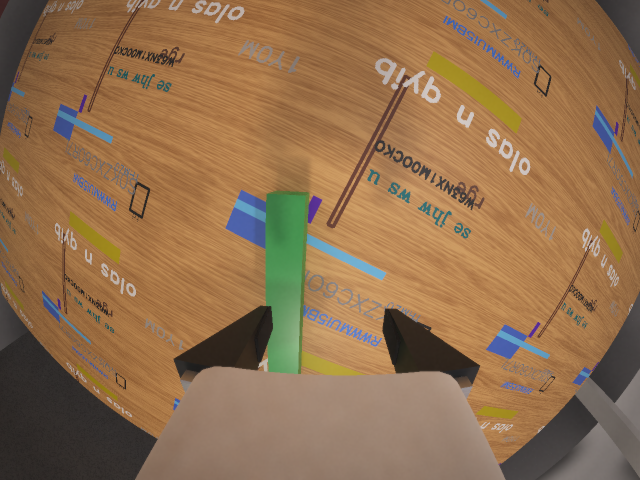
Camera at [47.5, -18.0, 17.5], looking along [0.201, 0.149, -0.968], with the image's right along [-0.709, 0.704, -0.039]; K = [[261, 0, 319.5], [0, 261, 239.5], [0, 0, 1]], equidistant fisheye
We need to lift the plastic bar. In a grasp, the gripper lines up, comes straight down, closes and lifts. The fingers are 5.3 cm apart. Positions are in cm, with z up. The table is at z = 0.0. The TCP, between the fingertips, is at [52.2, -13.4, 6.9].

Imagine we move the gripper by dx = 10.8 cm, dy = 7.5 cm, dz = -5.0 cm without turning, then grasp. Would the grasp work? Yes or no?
Yes
